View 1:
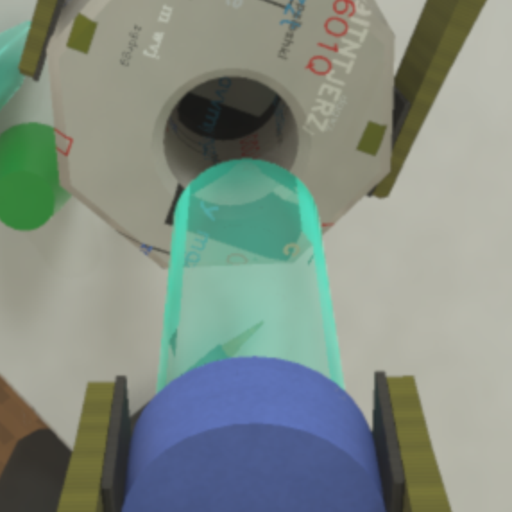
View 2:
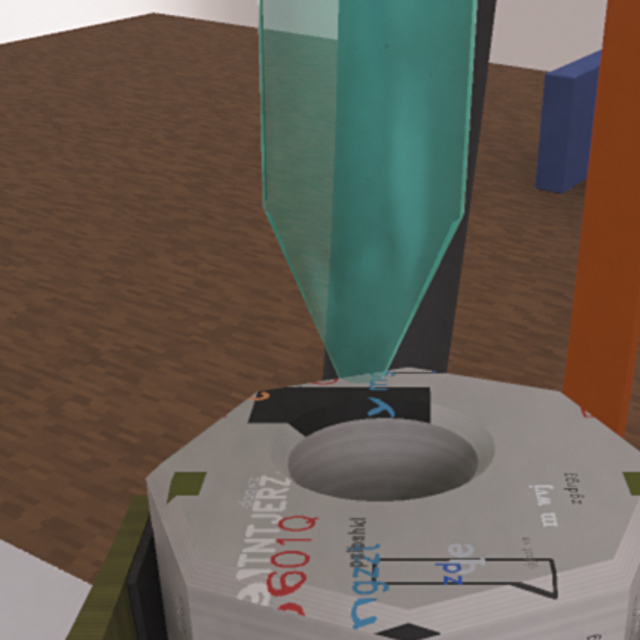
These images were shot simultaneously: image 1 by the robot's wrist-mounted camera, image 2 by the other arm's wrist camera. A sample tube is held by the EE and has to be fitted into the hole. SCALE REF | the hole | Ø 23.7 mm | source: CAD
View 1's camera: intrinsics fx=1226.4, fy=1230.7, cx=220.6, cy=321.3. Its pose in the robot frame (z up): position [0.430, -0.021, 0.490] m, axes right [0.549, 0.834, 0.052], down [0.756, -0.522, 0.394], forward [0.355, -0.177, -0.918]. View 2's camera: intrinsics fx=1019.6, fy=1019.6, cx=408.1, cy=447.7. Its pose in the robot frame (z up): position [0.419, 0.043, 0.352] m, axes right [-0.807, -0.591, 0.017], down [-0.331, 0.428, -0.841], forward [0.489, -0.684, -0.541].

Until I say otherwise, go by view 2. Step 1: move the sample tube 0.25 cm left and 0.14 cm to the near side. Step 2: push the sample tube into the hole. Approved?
Not yet. That move goes the wrong way. Swing the sample tube's back end 2° left, pivoting on its tip. Shift the sample tube 0.25 cm right and 0.14 cm to the near side. Then push it straight in.
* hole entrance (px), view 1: (231, 146)
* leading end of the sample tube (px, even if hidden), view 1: (245, 177)
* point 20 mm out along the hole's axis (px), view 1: (236, 191)
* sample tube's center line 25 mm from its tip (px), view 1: (246, 241)
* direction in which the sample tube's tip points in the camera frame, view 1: [0.01, -0.48, 0.87]
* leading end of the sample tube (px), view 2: (361, 374)
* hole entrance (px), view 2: (382, 445)
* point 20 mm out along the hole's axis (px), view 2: (380, 289)
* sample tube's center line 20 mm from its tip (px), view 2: (364, 208)
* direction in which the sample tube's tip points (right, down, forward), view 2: [-0.04, 0.90, 0.44]
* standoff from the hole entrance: 0.89 cm
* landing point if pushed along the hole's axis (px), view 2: (362, 440)
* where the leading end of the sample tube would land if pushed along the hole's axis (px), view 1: (242, 158)

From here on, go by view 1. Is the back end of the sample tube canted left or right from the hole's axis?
left
